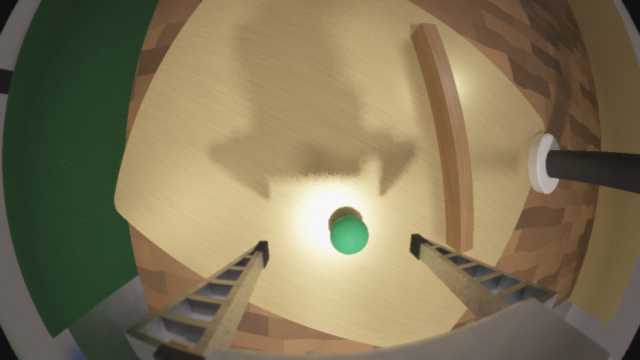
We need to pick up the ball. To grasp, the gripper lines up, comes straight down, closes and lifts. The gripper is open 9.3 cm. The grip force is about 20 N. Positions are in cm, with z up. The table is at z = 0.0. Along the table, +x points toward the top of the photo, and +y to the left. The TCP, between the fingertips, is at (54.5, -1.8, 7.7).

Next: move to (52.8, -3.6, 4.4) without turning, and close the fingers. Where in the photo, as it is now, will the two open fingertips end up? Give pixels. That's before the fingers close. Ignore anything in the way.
(300, 252) and (410, 245)

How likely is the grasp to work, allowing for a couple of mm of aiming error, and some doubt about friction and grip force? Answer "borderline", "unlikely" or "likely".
unlikely
